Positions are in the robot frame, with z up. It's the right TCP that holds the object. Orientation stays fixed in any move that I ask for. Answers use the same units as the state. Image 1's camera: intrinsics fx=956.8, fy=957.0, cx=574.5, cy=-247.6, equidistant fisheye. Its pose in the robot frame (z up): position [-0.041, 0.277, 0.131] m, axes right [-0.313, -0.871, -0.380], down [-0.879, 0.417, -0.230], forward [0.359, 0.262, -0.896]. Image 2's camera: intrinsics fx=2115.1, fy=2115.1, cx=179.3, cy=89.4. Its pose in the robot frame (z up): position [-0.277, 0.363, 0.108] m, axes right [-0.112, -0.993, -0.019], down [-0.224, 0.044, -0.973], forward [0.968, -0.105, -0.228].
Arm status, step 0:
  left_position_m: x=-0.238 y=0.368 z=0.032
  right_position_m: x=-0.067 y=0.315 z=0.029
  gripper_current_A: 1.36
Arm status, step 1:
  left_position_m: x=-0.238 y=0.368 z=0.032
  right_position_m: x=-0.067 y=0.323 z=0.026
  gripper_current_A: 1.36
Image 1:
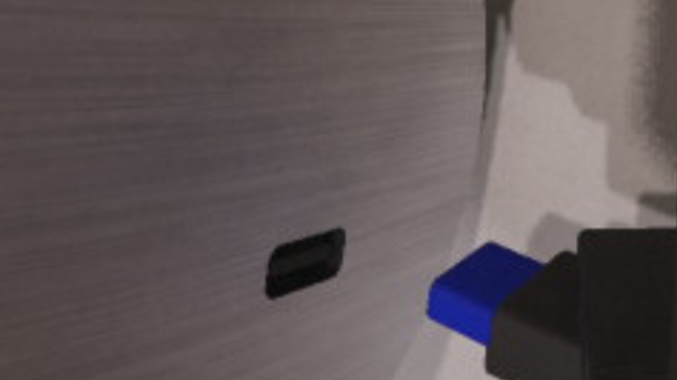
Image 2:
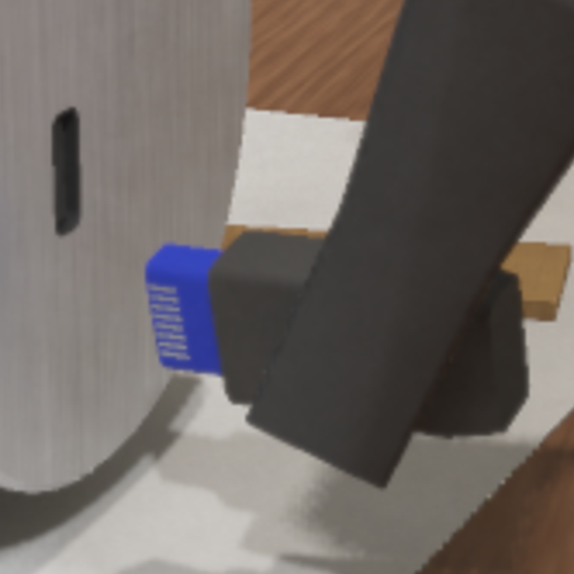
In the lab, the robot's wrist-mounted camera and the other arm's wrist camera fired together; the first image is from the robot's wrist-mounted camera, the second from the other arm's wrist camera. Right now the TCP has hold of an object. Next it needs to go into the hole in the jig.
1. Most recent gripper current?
1.36 A

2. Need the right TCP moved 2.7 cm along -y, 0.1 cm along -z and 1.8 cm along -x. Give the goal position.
x=-0.085 y=0.296 z=0.025

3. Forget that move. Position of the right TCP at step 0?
x=-0.067 y=0.315 z=0.029

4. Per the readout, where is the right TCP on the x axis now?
-0.067
